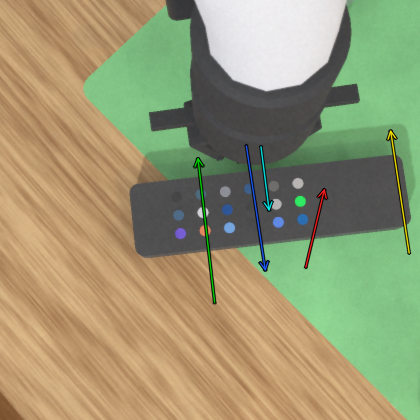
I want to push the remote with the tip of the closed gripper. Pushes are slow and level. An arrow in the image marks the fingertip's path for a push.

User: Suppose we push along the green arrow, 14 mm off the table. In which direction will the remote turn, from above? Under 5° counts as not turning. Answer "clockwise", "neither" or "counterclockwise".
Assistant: clockwise
